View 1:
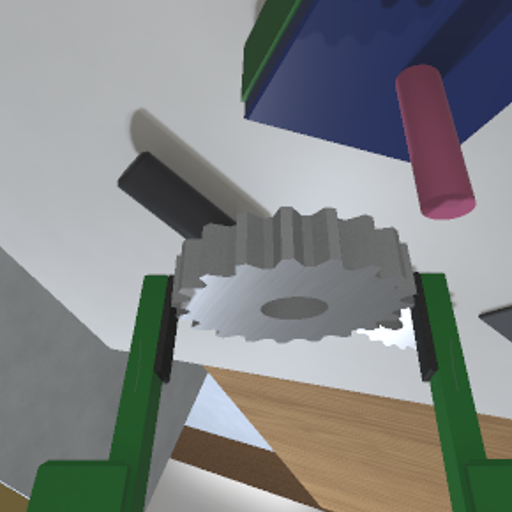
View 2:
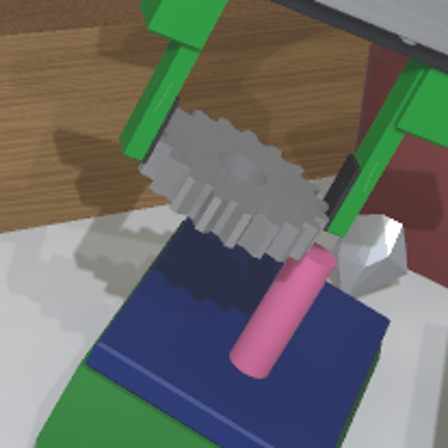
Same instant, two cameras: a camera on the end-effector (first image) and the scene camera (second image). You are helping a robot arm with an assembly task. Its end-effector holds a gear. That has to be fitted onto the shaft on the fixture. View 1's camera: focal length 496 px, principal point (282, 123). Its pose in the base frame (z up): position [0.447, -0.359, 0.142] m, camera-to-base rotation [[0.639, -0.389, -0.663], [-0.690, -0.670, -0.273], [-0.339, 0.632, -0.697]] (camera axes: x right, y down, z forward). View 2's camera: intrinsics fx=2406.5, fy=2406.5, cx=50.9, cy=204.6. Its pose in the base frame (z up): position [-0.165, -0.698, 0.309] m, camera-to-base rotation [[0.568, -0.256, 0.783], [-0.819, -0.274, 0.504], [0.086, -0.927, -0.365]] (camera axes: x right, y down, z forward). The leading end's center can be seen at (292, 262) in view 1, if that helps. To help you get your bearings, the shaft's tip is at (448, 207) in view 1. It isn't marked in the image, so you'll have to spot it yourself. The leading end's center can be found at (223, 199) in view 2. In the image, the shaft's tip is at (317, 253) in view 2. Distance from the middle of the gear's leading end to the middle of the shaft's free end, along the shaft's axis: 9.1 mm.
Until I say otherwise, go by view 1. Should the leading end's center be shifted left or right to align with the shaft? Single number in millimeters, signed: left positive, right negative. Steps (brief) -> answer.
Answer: Leading end at (292, 262), shaft at (448, 207)
Gap along the axis ≈ 9.1 mm
Pushed straight on, it lands at (291, 226)
Its miss has a component of 157.6 px left
Scale that way ≈ 4.3 px/mm
Offset = 157.6 / 4.3 = 36.7 mm
Answer: -36.7

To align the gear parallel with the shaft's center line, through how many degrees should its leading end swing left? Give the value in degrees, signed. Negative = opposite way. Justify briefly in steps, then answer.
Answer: Leading end at (292, 262)
10 mm back along its center line: (294, 306)
If it were straight, that would be at (293, 306)
The difference has a component of 1.2 px right
At about 4.53 px/mm, that's 1.2 / 4.53 = 0.3 mm
Its rear end leans asin(0.3 / 10) = 2° that way, so its leading end points left
Answer: -2

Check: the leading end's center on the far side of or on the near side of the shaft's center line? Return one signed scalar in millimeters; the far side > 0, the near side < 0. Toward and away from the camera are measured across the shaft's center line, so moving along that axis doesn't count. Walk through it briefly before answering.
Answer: View 1: leading end at (292, 262), shaft at (448, 207)
View 2: leading end at (223, 199), shaft at (317, 253)
Let g be the gap along the axis, d the offset away from view 1's camera, and s the offset to the right in view 1
s ≈ -36.6 mm
In view 1 it looks 6.3 mm out along the axis: 0.89 g + 0.45 d + 0.08 s = 6.3
In view 2 it looks -0.7 mm out along the axis: 0.92 g - 0.32 d + 0.23 s = -0.7
Solving: g = 9.2 mm, d = 2.3 mm
Answer: +2.3
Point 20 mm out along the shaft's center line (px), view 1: (469, 294)
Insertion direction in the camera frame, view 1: [0.00, -0.78, 0.63]
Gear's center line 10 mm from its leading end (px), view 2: (241, 169)
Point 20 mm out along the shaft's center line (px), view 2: (352, 195)
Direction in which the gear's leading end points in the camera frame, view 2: [-0.46, 0.78, 0.42]
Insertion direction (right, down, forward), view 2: [-0.44, 0.79, 0.43]
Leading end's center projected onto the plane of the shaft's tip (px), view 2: (207, 226)

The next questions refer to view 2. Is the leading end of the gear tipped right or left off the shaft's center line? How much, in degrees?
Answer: Left, 1°
